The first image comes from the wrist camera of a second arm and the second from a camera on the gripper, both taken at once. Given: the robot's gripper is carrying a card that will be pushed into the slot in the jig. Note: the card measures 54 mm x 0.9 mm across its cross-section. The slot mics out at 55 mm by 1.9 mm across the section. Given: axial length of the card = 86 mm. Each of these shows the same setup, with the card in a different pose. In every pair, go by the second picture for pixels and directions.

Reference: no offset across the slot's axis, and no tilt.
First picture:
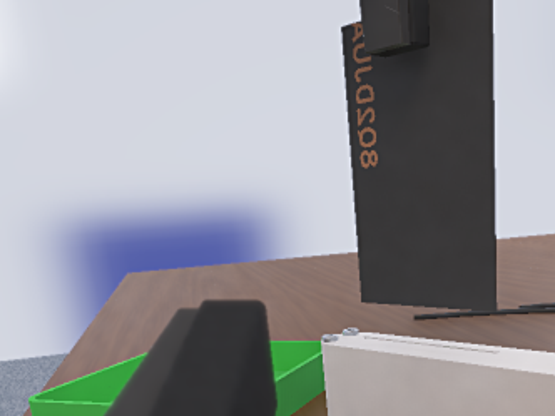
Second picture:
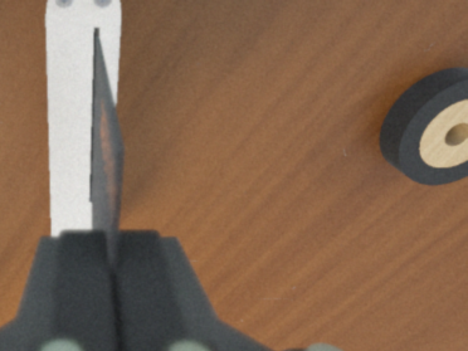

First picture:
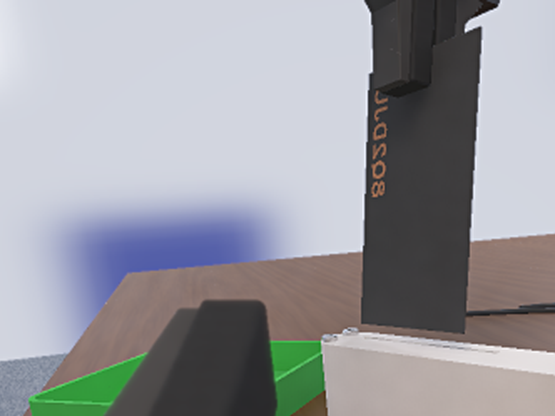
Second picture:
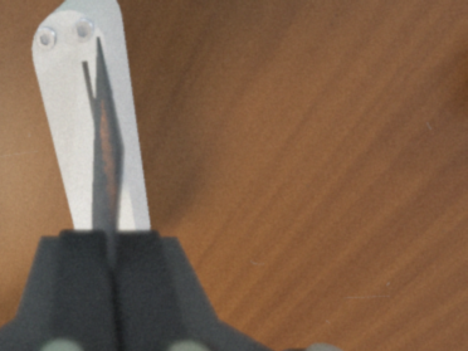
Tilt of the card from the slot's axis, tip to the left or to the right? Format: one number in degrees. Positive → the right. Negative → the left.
-8

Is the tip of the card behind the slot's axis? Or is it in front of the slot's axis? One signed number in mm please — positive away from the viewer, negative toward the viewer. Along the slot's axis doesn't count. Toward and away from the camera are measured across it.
-6

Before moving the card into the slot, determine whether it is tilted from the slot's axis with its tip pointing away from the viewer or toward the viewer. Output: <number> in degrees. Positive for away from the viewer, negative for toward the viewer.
6
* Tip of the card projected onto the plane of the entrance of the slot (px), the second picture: (97, 131)

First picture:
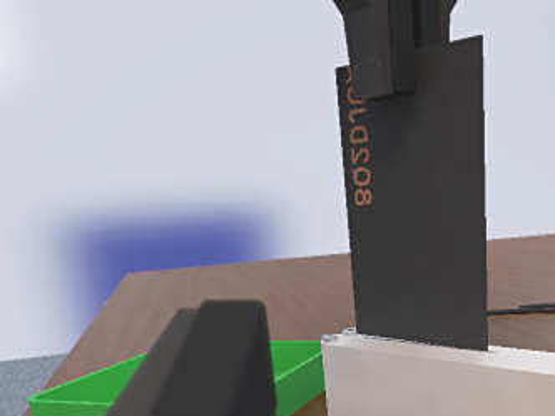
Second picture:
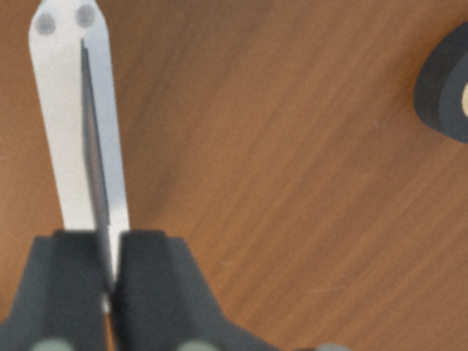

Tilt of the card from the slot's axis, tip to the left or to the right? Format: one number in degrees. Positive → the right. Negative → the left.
1

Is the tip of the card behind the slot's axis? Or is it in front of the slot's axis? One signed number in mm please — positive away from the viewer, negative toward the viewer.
-3

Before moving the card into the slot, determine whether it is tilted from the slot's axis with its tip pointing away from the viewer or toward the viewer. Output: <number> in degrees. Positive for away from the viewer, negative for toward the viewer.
-1
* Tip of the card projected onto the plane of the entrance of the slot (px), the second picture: (95, 136)

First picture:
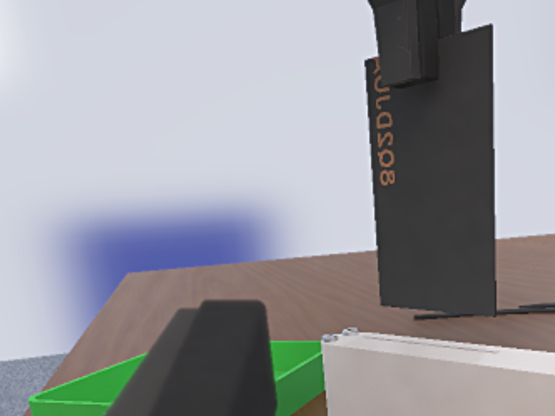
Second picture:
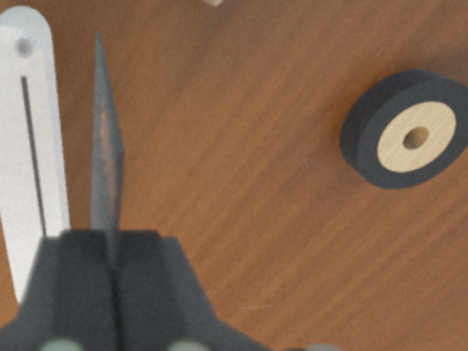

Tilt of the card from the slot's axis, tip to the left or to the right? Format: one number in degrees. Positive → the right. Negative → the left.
0

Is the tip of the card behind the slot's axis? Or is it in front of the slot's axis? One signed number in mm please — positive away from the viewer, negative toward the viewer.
-14

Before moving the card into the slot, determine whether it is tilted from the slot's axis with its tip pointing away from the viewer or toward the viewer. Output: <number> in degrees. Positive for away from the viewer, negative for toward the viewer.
0
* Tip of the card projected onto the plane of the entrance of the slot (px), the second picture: (94, 126)

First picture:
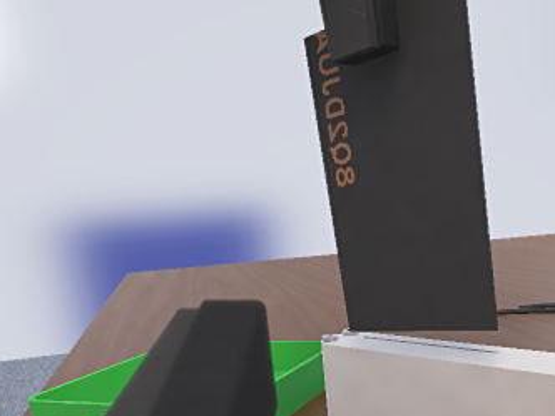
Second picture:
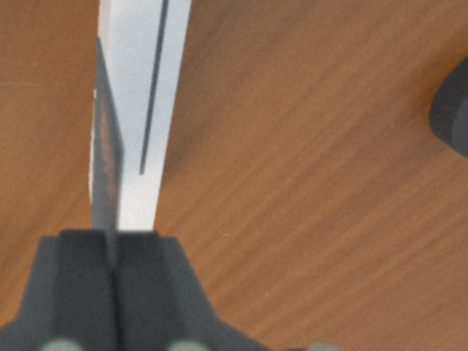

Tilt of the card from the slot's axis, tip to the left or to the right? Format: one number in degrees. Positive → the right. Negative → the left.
0

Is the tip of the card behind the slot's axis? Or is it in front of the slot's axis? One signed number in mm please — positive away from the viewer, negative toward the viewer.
4

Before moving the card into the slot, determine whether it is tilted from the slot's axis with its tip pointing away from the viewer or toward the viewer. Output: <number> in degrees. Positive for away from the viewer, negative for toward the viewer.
5
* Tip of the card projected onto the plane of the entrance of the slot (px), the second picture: (93, 126)
